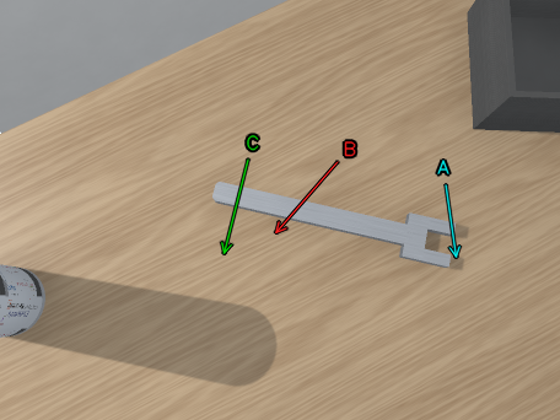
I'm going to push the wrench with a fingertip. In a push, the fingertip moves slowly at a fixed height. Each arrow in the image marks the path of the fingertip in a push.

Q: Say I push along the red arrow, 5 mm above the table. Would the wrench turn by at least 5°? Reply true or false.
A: true
